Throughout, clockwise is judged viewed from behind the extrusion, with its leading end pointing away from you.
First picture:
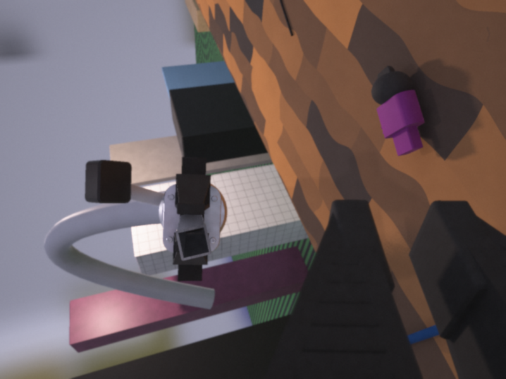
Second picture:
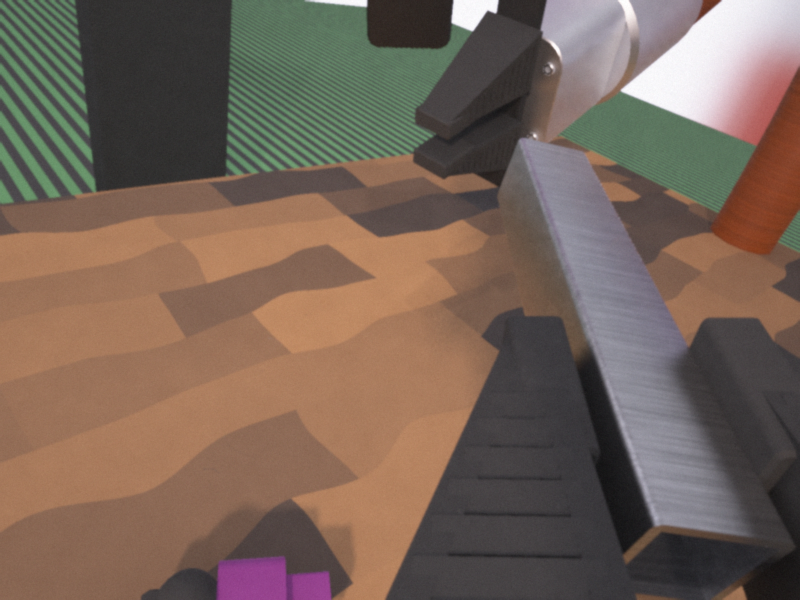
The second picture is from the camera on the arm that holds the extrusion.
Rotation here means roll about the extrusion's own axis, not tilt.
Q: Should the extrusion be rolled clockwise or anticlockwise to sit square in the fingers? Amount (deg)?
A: anticlockwise, 14°
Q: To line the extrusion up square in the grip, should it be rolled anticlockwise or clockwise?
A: anticlockwise
